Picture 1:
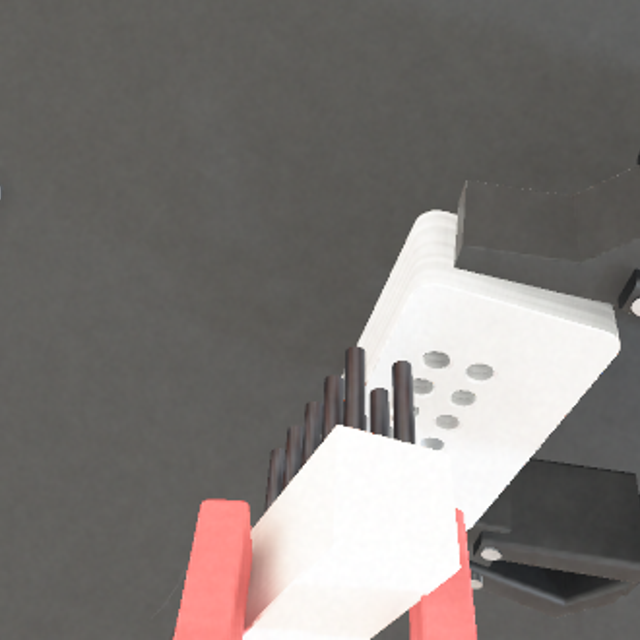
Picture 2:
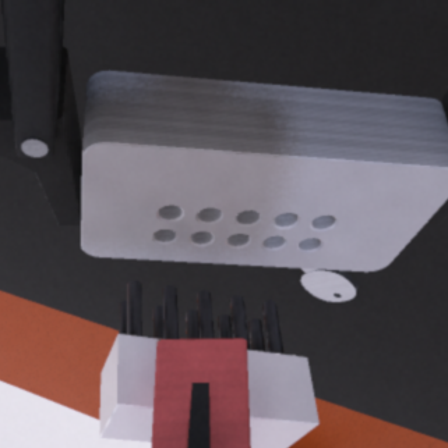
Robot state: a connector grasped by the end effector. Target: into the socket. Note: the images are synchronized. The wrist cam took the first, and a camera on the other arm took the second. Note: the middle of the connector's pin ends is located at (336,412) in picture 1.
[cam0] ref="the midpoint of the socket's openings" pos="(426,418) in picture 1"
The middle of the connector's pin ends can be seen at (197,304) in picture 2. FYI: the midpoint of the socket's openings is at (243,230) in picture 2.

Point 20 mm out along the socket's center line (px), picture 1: (422,525)
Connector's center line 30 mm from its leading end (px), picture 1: (329,607)
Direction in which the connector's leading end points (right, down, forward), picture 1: [0.00, -0.63, 0.77]
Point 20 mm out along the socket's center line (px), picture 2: (251,314)
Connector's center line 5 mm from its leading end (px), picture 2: (199,322)
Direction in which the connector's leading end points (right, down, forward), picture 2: [-0.01, -0.85, 0.53]
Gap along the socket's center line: 8.2 mm
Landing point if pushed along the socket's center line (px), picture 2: (196,273)
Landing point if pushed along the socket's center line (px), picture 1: (342,372)

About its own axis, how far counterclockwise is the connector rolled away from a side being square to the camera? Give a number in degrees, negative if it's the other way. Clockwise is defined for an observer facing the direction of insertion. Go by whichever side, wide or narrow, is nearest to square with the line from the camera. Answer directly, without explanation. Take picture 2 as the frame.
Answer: -22

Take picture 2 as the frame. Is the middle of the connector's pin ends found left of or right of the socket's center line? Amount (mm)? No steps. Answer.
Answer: Left, 11.0 mm

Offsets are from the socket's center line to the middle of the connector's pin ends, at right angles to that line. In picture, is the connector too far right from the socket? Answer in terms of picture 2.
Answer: No

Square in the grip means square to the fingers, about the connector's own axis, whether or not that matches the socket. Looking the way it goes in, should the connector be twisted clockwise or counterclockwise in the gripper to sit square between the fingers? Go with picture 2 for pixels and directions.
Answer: It should be twisted counterclockwise in the gripper.

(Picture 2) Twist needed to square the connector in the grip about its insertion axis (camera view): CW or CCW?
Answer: CCW

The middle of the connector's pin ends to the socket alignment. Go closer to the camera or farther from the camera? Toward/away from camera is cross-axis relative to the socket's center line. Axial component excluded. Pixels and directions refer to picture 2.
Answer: Closer

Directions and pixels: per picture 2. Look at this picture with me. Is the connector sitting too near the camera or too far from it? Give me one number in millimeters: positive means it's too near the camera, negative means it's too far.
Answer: -15.7 mm

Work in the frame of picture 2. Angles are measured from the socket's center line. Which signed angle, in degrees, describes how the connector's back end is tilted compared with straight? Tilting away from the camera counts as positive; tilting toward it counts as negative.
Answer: -5°

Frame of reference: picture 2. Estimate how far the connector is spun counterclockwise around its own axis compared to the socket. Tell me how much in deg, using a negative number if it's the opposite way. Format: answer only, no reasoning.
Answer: -9

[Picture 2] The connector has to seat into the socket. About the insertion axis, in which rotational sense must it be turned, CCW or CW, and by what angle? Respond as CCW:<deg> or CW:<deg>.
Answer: CCW:9

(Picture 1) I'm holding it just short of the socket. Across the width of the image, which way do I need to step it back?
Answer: To the right.

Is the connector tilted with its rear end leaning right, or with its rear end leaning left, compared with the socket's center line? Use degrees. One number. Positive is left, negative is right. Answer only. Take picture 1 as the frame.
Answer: -5

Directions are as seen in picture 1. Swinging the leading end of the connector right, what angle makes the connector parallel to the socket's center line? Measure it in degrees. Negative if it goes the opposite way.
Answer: 5
